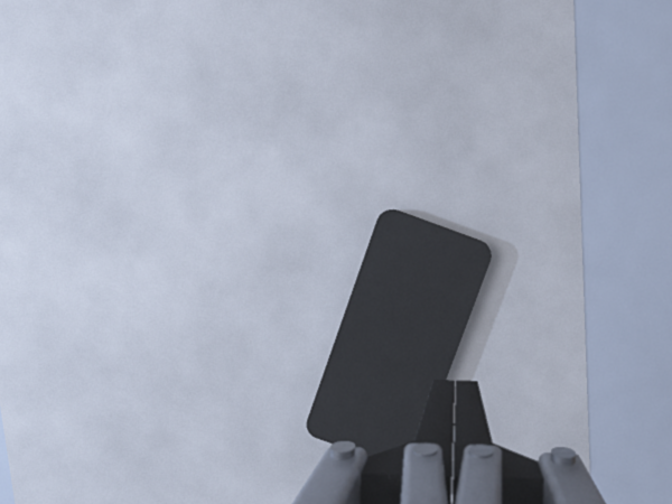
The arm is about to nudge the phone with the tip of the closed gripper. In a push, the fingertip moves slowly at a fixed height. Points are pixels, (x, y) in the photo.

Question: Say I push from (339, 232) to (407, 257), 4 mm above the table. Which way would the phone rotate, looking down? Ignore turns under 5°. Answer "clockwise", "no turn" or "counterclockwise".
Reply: clockwise
